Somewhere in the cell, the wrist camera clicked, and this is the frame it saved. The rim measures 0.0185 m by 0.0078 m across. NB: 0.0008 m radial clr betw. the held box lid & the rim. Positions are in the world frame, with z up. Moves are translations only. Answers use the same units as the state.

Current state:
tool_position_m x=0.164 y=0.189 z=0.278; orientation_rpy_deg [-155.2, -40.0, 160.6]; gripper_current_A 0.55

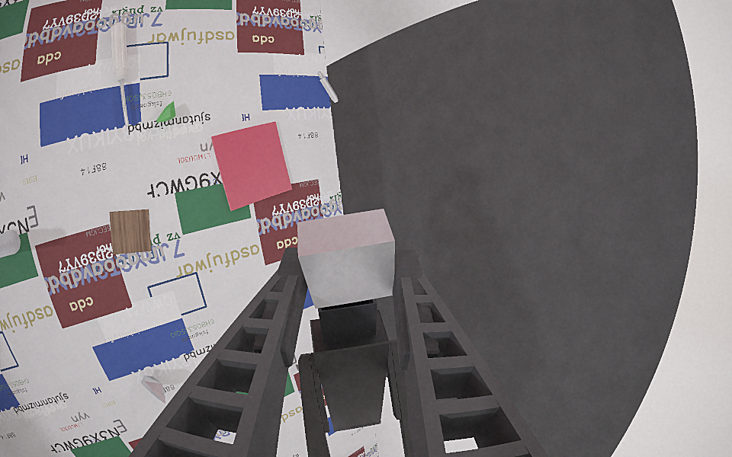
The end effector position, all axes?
x=0.164 y=0.189 z=0.278
